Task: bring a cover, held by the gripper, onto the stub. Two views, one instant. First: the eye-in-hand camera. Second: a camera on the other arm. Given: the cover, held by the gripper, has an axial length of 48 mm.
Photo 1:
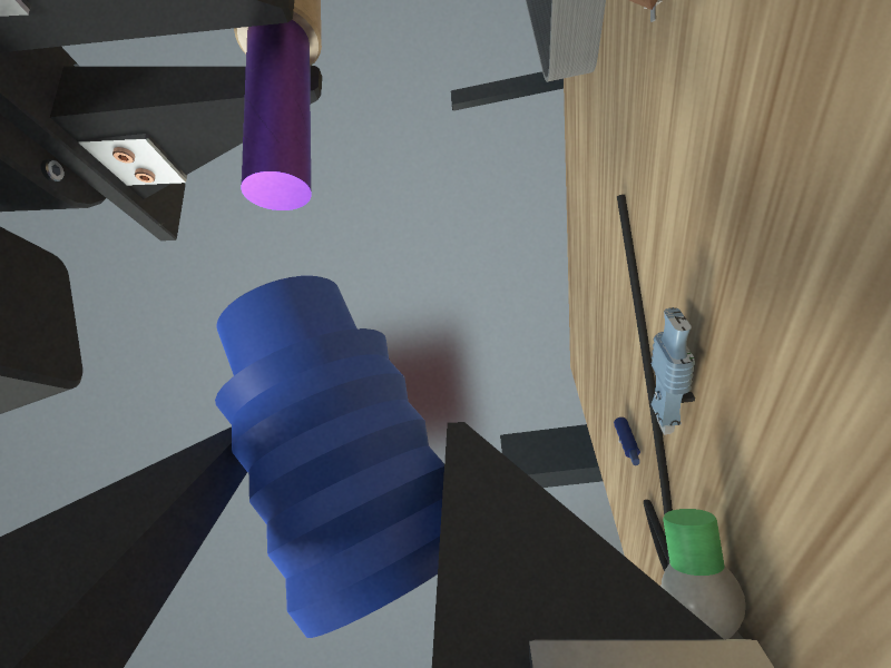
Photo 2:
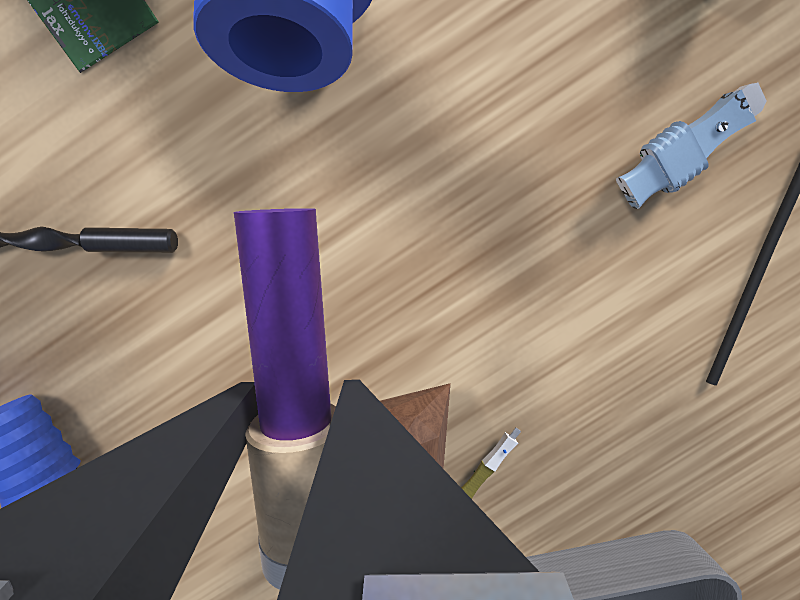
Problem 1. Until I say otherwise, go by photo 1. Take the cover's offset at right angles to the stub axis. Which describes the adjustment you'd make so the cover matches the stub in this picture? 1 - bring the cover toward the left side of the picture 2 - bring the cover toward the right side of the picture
1
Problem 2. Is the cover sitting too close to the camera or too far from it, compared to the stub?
Too far
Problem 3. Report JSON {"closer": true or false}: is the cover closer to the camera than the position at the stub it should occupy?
{"closer": false}
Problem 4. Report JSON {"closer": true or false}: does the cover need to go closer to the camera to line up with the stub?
{"closer": true}
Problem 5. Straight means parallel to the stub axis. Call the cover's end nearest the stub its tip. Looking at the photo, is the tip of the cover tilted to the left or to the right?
To the left.
